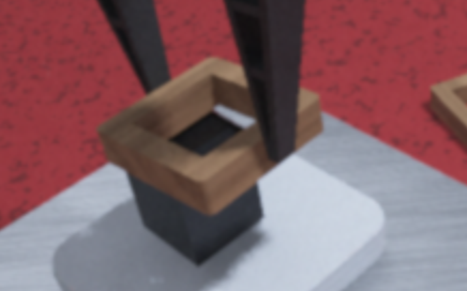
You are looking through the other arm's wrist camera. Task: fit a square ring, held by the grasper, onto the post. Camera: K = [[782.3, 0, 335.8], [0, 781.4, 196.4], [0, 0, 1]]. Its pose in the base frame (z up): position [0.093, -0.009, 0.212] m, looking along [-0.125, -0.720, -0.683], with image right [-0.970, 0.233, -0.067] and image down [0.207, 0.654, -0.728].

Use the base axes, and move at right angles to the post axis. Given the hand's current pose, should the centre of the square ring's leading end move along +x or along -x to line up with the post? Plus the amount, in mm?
7.7 mm +x
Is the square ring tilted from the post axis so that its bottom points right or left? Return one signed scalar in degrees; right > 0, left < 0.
2
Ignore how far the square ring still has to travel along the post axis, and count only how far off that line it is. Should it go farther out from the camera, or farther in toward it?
Farther out from the camera, 14.0 mm.
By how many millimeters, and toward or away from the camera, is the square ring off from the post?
14.0 mm toward the camera.
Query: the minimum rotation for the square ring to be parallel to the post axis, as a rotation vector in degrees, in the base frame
[-4, -2, 0]
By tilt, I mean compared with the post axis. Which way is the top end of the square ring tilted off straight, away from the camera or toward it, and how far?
Away from the camera, 4 degrees
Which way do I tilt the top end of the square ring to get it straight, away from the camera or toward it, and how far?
Toward the camera, 4 degrees
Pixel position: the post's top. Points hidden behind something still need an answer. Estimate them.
(179,127)
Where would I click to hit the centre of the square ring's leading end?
(216,145)
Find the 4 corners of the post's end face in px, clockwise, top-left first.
(123,131), (185,94), (235,123), (172,164)
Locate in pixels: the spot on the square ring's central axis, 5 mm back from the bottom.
(211,127)
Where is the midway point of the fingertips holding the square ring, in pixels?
(219,128)
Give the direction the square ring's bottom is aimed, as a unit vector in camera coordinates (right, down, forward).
[0.12, 0.77, 0.63]
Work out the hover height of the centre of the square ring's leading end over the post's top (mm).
3.3
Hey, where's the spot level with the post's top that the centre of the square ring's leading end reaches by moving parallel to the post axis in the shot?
(218,156)
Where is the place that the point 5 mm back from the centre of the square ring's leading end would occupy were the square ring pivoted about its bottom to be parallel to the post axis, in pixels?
(212,127)
